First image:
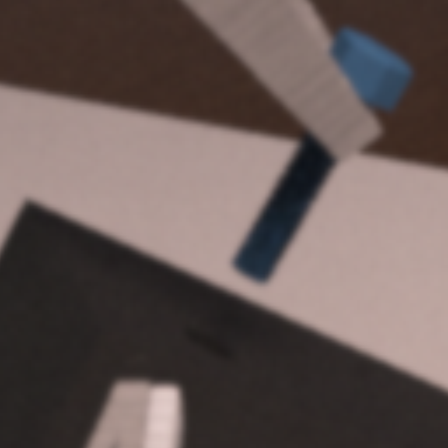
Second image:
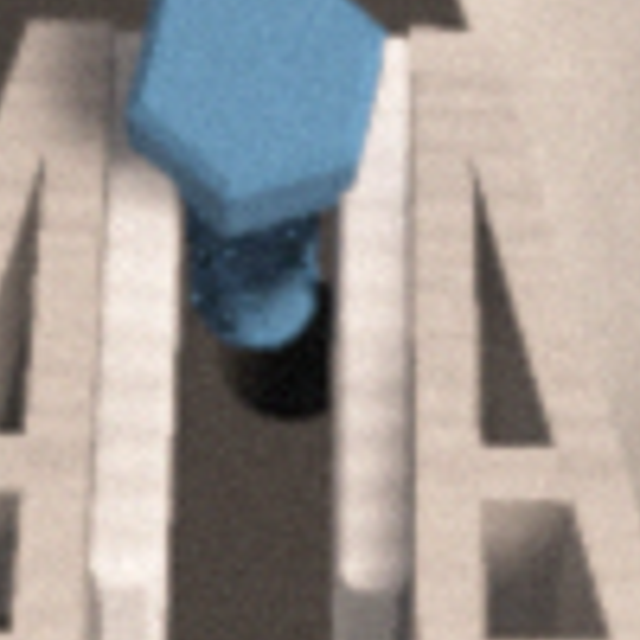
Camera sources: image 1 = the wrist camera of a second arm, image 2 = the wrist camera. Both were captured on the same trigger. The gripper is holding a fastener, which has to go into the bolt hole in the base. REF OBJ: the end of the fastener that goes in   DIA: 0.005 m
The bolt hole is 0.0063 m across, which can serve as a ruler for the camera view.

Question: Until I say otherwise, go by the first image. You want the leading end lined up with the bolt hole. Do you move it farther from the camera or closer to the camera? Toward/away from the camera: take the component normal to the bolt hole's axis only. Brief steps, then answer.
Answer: The first image: leading end at (249, 272), bolt hole at (208, 343)
The second image: leading end at (252, 288), bolt hole at (293, 348)
Let g be the gap along the axis, d the offset away from the first image's camera, and s the offset to the right in the first image
s ≈ 0.1 mm
In the first image it looks 9.0 mm out along the axis: 0.97 g + 0.22 d = 9.0
In the second image it looks -0.8 mm across the axis (right is positive): -0.9 d + 0.44 s = -0.8
Solving: g = 9.1 mm, d = 0.9 mm
=> closer
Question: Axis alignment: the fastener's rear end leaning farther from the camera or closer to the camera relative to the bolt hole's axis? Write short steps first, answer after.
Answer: If it were straight, the fastener would be seen about 80° from end-on
It's seen about 75° from end-on
Its rear end leans 80 - 75 = 5° closer to the camera, so its leading end points farther from the camera
=> closer
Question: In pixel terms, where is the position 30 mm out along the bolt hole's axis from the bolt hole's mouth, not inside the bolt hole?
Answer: (341, 104)
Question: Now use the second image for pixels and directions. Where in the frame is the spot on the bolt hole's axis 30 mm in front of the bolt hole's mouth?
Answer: (223, 140)
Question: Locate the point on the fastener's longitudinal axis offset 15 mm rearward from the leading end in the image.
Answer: (254, 180)
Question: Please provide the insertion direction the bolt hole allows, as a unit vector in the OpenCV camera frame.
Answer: [0.07, 0.27, 0.96]
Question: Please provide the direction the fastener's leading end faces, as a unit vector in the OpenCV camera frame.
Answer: [-0.02, 0.28, 0.96]
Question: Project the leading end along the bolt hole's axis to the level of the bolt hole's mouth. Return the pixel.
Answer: (271, 343)
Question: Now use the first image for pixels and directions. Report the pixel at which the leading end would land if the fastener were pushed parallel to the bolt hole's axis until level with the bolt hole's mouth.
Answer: (210, 342)
